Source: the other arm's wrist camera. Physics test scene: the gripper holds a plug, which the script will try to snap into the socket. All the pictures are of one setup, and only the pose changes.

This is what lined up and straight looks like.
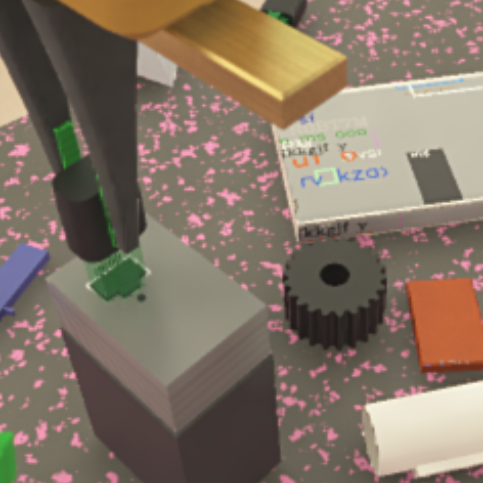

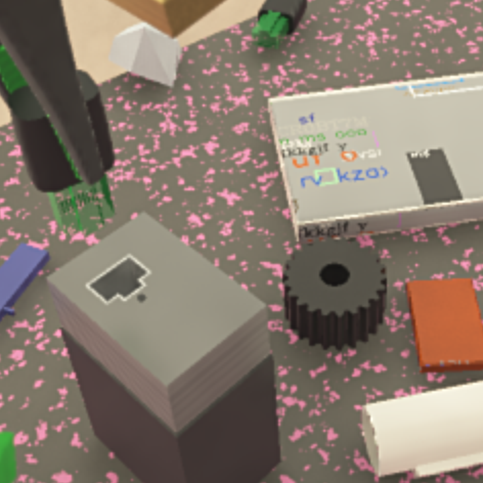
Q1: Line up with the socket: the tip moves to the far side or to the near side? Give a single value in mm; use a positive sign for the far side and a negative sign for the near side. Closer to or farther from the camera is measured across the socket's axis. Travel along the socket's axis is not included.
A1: 0
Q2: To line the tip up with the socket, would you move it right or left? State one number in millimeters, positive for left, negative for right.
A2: -4
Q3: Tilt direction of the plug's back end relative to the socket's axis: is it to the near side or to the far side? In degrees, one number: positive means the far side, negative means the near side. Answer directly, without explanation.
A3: 0
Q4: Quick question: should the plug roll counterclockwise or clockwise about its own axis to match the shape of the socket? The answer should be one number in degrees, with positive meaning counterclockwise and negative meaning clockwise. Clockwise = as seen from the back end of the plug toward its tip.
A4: +14
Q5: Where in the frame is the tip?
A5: x=85, y=217
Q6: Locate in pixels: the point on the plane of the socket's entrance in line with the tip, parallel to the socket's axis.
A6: x=102, y=284
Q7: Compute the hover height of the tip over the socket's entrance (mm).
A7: 23

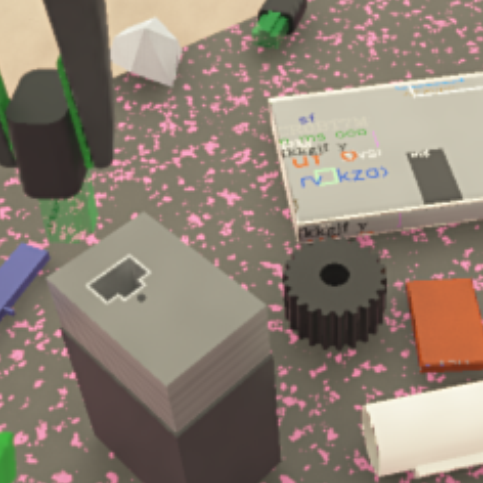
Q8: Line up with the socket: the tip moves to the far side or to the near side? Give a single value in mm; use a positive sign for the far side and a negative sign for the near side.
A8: +5
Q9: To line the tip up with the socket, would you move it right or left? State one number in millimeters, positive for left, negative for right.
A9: -7
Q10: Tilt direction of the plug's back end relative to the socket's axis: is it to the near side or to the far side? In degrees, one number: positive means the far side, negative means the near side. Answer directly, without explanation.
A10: 0
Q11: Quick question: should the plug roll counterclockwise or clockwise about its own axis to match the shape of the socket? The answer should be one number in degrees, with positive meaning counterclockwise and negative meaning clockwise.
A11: -41
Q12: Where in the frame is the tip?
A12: x=70, y=224
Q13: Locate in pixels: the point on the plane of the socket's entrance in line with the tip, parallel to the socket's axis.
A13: x=92, y=302
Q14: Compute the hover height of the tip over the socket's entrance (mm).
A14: 26

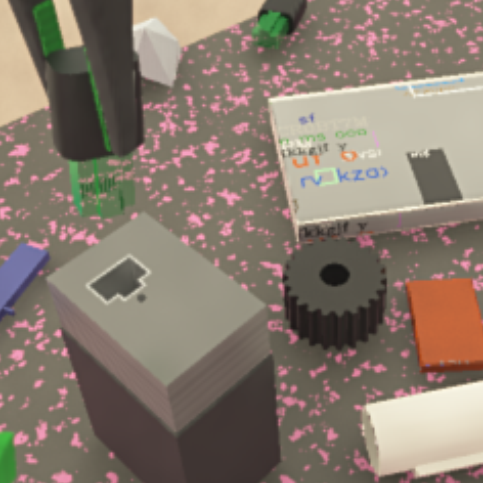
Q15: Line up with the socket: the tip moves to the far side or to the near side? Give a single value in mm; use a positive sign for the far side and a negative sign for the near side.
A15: +5
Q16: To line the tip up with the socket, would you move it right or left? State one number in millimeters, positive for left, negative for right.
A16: +1
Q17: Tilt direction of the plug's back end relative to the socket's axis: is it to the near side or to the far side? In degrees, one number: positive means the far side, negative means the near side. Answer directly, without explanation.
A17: +9
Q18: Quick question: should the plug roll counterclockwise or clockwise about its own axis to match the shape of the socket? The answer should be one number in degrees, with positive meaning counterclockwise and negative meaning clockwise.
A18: +18
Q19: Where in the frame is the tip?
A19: x=104, y=203
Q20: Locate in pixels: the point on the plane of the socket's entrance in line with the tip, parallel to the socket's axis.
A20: x=125, y=292
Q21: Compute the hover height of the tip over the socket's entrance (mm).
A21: 30

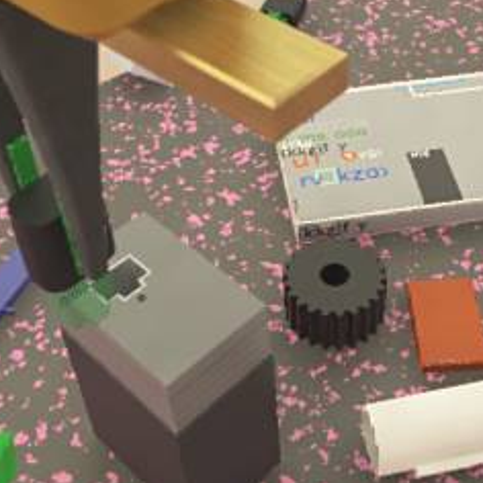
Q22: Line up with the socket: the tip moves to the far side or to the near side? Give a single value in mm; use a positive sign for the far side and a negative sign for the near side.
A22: +16
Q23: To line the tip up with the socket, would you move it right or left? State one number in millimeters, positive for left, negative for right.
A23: -9
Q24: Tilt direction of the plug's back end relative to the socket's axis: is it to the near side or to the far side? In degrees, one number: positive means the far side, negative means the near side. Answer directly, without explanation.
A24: 0
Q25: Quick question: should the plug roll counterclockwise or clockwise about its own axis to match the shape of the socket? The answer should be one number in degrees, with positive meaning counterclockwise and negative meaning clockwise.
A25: -3
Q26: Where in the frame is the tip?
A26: x=86, y=307
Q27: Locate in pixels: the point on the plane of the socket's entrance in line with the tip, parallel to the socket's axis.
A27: x=96, y=341
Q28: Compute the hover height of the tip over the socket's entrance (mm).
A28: 12
